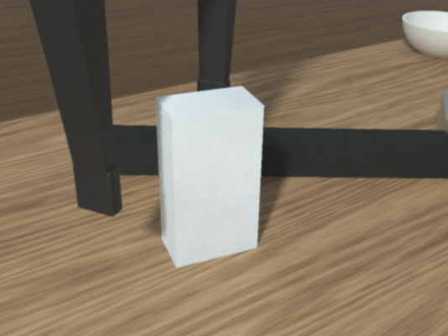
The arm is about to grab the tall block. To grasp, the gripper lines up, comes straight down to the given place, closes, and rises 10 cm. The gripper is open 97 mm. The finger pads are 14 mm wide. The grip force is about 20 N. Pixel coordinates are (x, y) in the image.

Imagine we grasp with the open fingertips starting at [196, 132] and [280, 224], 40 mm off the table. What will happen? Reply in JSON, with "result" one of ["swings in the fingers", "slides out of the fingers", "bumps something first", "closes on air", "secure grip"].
{"result": "secure grip"}
